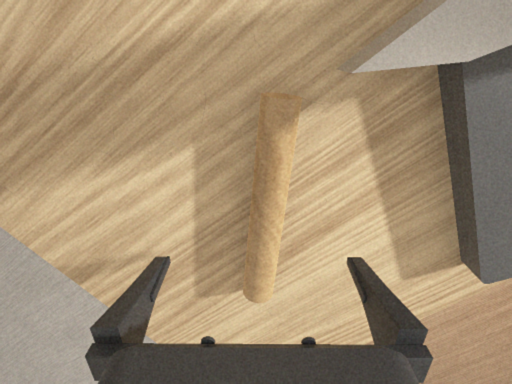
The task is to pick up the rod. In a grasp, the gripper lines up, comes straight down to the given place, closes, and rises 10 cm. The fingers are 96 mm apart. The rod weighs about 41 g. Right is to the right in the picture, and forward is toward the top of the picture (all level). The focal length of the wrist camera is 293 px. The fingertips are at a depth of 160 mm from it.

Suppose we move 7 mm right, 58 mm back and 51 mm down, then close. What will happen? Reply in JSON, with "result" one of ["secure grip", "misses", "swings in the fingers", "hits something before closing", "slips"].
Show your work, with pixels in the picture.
Open fingertips: (205, 275) and (327, 276)
Their height above the table: 10 mm
Way in: clear.
The fingers overlap it by 14 mm from their tips.
Width at the pads: 23 mm
Once gripped, the pads press on it head-on.
Weight: about 41 g
Center of mass: (267, 209), 61 mm horizontally from the middle of where it's gripped
The pads can hold that.
Answer: {"result": "secure grip"}
